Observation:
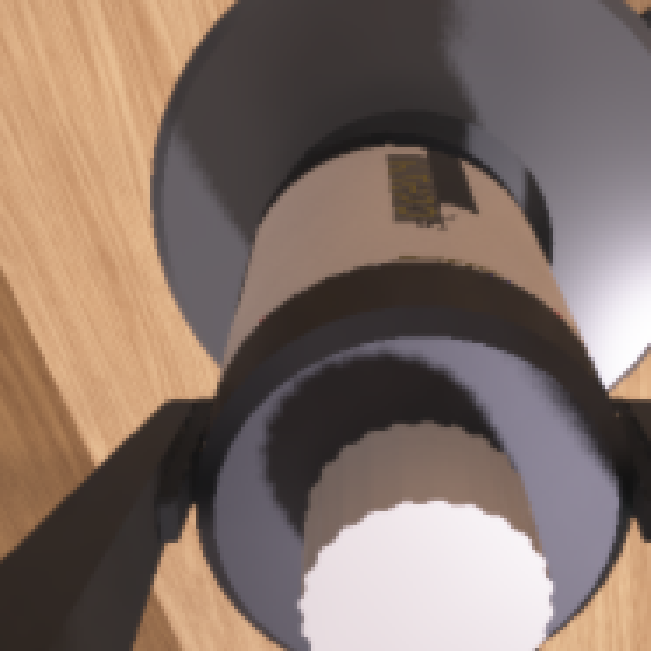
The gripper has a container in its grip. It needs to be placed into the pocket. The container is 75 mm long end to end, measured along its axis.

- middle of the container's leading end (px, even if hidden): (392, 264)
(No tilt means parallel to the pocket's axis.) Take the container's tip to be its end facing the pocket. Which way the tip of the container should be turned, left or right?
It should be turned to the right.
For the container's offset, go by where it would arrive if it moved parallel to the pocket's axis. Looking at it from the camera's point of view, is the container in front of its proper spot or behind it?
front
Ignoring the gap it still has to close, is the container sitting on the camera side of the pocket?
Yes
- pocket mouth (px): (410, 251)
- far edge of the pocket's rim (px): (406, 378)
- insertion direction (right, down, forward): [0.00, -0.36, 0.93]
